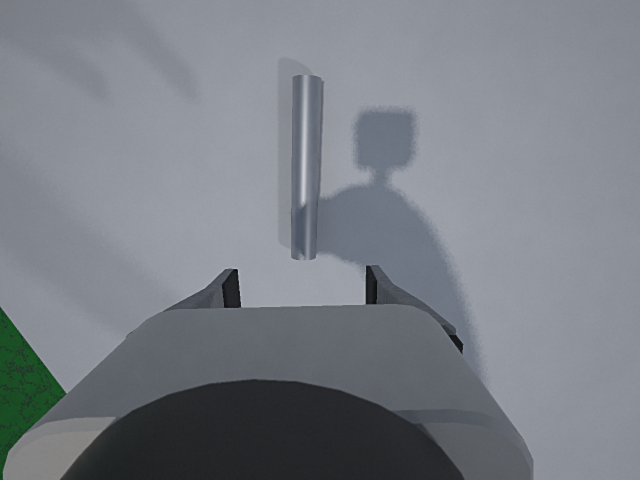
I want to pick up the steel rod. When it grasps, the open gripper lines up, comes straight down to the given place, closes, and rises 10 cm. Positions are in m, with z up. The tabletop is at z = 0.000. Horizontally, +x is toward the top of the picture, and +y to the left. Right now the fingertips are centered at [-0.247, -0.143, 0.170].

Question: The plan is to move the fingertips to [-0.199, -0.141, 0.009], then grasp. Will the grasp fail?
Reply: No.

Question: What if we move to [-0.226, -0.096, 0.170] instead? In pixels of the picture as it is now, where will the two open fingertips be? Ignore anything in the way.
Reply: [143, 250] and [272, 247]

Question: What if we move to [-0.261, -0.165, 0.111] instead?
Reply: [291, 274] and [383, 272]

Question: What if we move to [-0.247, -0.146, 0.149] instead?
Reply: [252, 275] and [364, 272]

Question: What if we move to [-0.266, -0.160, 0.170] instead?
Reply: [273, 321] and [395, 318]
